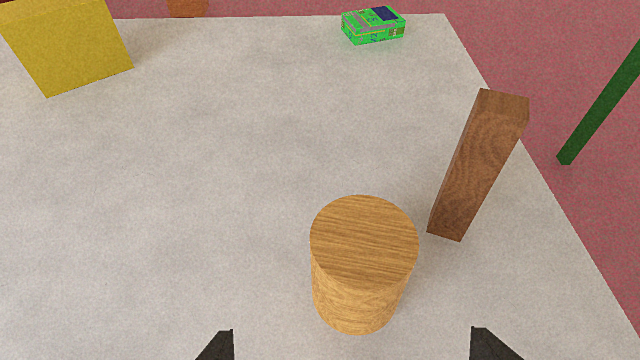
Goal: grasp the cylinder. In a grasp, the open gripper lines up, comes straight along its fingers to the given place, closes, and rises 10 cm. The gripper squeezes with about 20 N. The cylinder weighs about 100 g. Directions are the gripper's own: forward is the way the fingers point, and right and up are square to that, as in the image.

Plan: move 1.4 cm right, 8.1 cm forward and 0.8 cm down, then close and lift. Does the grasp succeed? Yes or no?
Yes
